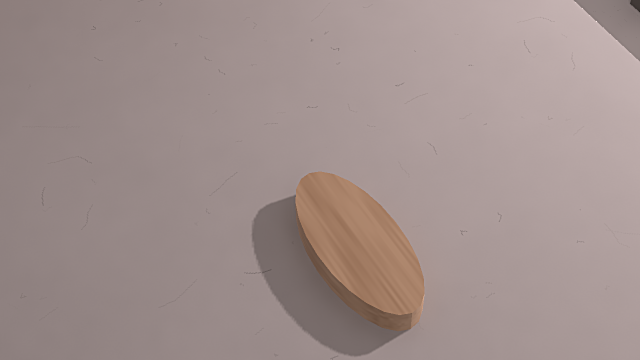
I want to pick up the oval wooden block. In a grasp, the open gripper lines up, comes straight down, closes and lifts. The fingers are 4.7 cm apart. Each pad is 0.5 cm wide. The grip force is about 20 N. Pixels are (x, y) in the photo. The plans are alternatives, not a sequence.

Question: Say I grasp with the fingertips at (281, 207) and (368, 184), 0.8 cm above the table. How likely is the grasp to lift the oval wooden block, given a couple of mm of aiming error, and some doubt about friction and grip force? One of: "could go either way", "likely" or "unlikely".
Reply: likely

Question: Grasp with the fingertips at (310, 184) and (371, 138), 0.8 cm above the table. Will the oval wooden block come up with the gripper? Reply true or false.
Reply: false

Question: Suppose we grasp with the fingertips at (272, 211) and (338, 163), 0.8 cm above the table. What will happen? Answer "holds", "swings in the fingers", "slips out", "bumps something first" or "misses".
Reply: slips out

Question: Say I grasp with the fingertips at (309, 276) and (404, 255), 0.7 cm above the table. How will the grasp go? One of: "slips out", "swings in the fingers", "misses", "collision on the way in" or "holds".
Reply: collision on the way in

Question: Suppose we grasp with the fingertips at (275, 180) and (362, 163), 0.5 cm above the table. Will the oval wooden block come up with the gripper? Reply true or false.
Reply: false

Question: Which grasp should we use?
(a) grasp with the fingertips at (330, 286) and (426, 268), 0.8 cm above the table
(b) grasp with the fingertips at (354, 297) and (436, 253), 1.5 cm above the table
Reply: (a)
